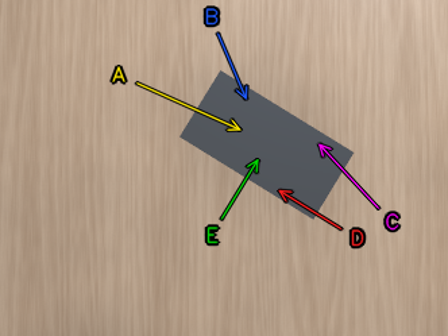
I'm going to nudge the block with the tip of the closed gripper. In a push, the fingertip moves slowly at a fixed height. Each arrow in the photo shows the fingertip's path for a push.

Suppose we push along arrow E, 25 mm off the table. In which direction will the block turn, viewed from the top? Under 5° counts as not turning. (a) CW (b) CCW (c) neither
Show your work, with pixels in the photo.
The push goes from (221, 218) to (257, 160).
In the photo, it goes mostly up.
The center of mass is at (263, 142).
The push's line passes through the center of mass.
Pushing up, through the center of mass, slides it with almost no turn.
Answer: c
